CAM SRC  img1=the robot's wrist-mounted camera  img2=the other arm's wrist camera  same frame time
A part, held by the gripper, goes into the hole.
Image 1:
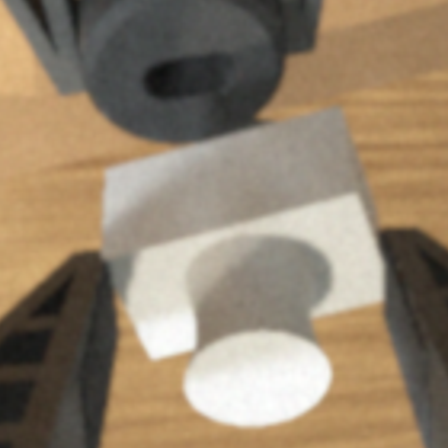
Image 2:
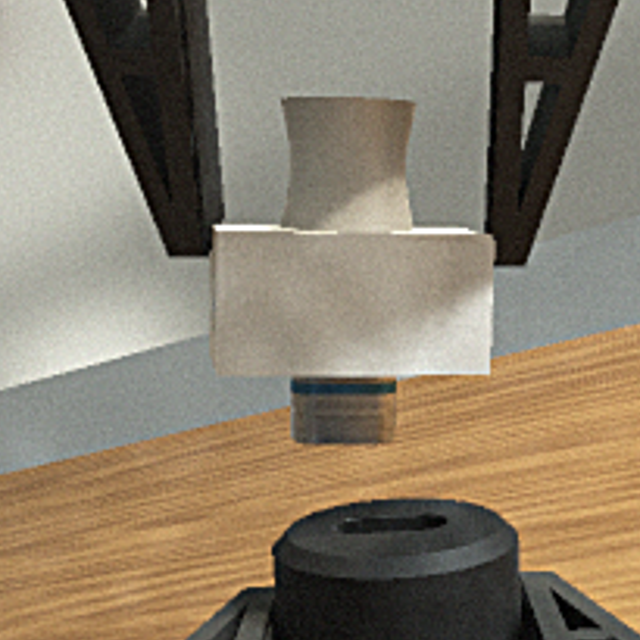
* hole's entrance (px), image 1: [190, 77]
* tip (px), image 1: [239, 141]
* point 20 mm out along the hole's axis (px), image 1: [202, 153]
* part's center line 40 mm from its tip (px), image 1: [253, 327]
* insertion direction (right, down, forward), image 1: [-0.12, -0.54, 0.83]
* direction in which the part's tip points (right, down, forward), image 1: [-0.04, -0.55, 0.83]
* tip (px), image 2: [343, 439]
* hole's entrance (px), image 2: [390, 523]
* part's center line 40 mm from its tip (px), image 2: [347, 165]
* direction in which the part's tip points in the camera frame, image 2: [-0.02, 0.99, 0.16]
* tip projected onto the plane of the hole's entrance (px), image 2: [347, 514]
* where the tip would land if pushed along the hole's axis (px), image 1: [231, 98]

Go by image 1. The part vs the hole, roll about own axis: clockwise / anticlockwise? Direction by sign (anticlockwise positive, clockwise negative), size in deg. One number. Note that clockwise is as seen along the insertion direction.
11

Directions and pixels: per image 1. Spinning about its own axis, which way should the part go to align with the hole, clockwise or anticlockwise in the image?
It should go clockwise.

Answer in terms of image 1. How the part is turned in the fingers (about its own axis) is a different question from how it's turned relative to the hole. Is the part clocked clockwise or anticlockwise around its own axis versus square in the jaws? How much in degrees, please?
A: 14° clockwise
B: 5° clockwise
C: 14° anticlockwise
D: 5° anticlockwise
C

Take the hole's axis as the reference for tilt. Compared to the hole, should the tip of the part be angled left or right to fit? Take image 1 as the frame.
Left.

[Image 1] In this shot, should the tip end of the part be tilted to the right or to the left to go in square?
It should be tilted to the left.

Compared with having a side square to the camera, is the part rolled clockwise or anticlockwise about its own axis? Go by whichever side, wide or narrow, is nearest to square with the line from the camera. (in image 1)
anticlockwise

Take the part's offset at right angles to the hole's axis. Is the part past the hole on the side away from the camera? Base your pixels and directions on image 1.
Yes

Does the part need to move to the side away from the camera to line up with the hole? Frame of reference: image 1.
No
